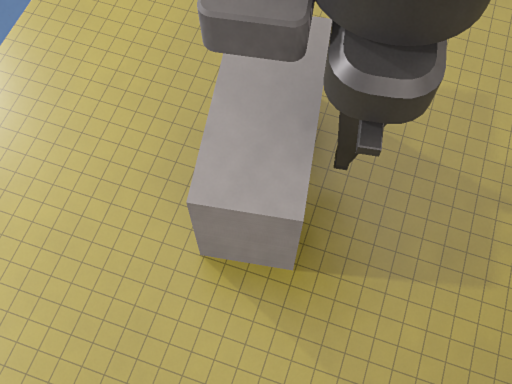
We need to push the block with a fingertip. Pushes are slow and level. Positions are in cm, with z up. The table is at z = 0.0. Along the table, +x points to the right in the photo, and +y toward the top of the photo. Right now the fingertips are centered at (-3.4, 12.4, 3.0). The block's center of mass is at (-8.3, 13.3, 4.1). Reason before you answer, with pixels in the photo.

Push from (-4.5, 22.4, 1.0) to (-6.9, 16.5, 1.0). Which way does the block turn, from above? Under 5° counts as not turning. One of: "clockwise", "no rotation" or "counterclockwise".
Center of mass: (264, 140)
Path: (314, 53) to (283, 122)
Looking along the push, its line passes 0.1 cm left of the center of mass.
That leaves almost no lever to turn it.
Answer: no rotation
